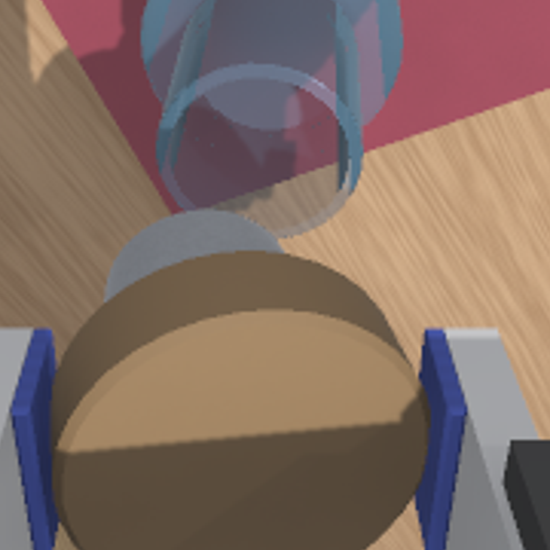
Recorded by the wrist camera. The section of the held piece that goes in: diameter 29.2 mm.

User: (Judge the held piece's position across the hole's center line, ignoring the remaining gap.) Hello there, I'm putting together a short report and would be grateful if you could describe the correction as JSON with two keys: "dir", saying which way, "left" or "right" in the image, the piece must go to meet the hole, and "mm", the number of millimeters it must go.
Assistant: {"dir": "right", "mm": 6.1}
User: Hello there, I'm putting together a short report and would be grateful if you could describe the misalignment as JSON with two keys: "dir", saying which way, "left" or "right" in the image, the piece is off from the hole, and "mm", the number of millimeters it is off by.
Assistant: {"dir": "left", "mm": 6.1}
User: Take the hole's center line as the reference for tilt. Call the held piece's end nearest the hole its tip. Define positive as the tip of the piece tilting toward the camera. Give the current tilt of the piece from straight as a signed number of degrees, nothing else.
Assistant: -8.3
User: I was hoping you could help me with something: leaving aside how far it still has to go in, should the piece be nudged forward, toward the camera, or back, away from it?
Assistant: back
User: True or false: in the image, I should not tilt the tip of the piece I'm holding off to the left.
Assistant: True
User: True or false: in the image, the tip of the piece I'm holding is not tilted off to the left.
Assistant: False
